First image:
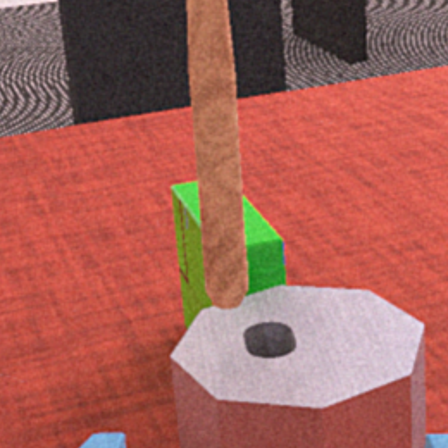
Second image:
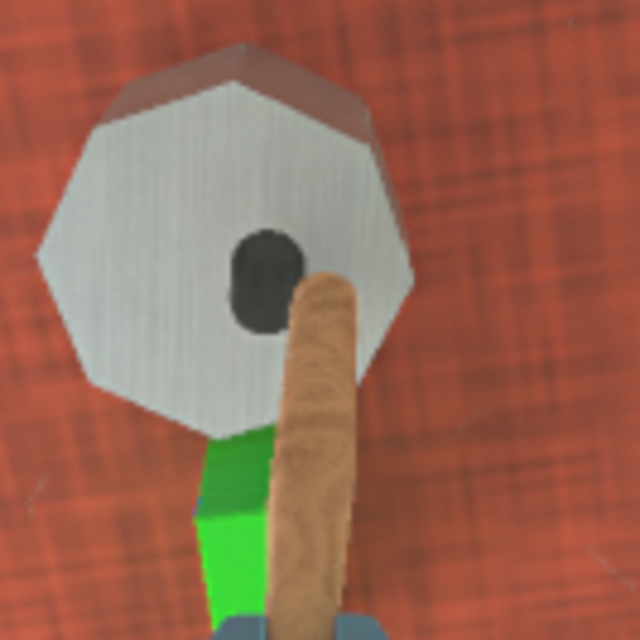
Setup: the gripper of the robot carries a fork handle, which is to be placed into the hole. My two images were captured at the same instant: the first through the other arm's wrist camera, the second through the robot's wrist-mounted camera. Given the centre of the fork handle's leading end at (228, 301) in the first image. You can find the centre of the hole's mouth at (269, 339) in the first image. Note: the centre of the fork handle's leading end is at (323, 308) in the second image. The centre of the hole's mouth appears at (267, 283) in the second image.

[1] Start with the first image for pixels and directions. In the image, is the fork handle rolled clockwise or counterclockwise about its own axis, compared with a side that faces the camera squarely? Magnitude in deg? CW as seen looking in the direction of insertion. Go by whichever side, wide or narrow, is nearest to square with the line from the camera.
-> 0°

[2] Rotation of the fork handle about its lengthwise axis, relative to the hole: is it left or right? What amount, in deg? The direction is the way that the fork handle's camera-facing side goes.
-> left, 4°

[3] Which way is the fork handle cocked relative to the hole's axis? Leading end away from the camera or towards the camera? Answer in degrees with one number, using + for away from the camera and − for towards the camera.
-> -4

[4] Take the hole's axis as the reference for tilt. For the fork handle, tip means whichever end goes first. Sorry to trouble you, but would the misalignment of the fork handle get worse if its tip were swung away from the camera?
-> No
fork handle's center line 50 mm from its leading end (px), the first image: (212, 74)
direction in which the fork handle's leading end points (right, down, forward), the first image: [0.05, 0.95, 0.30]
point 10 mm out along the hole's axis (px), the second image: (264, 304)
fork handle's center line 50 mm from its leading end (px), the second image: (311, 483)
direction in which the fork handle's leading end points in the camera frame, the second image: [0.03, -0.40, 0.91]
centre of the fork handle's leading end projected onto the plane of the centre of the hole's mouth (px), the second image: (323, 285)
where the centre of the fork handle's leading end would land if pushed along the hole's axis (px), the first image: (231, 344)
